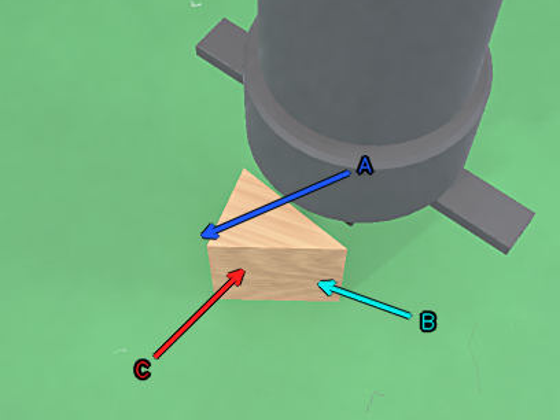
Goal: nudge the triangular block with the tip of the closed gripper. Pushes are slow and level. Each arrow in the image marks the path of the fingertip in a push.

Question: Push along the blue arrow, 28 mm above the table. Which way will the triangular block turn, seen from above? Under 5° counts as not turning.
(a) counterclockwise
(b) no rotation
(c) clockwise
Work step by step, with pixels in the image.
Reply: The push goes from [347, 172] to [204, 235].
In the image, it goes mostly left.
The center of mass is at [266, 249]. Projected to the push's height, it's at [266, 241].
The push's line passes above the center of mass.
Pushing left, above the center of mass, turns it counterclockwise.
Answer: a
